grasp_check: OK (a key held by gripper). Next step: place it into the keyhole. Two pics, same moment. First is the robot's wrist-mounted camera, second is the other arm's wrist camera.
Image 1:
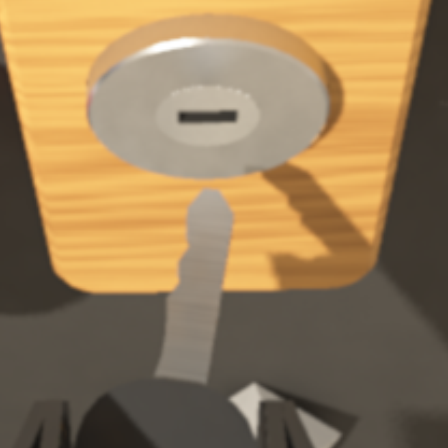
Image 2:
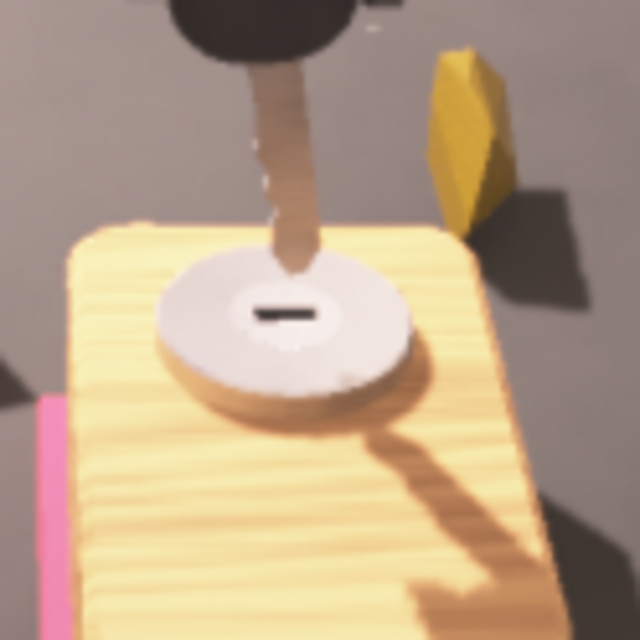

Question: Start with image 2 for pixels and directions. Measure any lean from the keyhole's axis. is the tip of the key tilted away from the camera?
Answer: no
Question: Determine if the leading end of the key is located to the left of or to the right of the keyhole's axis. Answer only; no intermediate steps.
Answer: right
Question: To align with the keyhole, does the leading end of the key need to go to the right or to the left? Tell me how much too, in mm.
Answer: 1 mm left
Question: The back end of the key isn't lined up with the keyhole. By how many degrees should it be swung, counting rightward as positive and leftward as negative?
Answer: +9°
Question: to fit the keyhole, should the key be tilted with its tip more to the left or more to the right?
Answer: left
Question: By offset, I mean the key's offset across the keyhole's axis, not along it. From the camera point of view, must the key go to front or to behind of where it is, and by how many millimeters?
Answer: To behind, 3 mm
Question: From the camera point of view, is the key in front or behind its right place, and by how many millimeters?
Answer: In front, 3 mm
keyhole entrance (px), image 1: (207, 116)
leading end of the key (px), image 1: (211, 193)
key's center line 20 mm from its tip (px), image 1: (185, 343)
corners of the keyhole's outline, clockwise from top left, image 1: (177, 110), (237, 109), (237, 122), (178, 123)
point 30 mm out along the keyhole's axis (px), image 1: (210, 350)
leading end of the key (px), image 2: (295, 269)
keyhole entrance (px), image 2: (285, 314)
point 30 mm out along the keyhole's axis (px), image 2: (303, 77)
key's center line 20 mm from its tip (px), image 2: (276, 105)
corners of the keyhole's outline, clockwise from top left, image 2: (253, 307), (315, 307), (318, 321), (254, 321)
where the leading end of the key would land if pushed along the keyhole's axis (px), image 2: (291, 332)
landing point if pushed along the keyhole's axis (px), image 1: (210, 133)
